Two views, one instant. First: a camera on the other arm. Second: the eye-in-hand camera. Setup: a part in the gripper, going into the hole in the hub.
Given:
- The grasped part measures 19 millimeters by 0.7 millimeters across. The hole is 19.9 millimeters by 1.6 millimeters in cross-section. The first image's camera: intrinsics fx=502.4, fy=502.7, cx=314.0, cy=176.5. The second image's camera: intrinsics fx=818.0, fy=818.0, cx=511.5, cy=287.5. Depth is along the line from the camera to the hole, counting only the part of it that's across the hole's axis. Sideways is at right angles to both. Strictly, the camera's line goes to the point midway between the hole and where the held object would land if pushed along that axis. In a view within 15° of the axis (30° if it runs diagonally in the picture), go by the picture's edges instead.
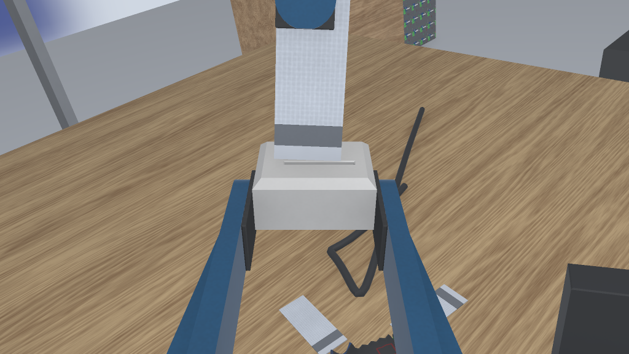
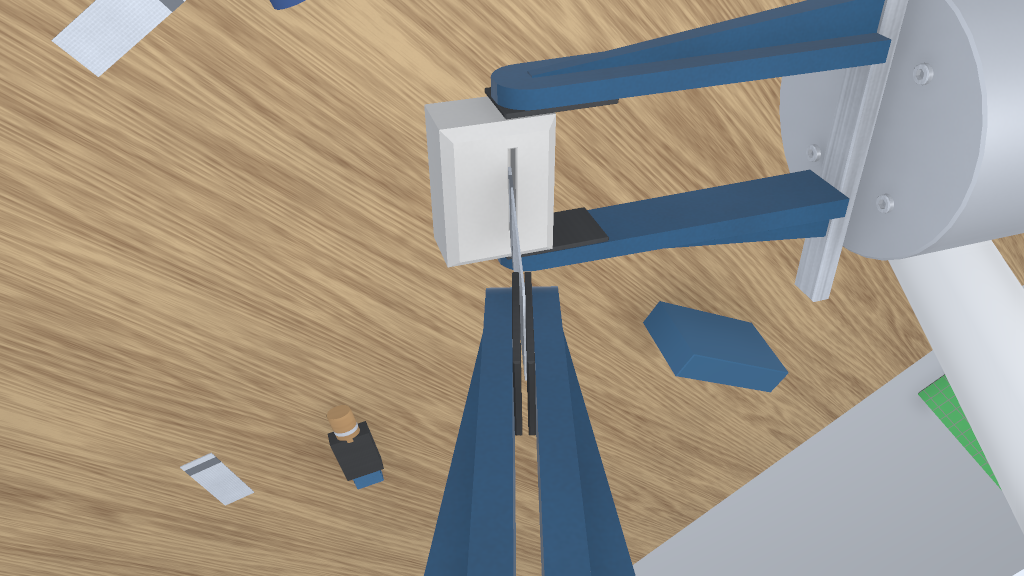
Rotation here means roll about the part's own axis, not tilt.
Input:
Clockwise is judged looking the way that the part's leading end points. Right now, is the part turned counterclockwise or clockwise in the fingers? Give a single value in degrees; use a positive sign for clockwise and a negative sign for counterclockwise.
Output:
0

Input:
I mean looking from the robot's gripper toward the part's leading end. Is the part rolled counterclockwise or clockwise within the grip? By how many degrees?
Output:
0°

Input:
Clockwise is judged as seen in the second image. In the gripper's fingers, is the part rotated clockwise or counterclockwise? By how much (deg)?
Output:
0°

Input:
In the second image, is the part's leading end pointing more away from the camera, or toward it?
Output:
away
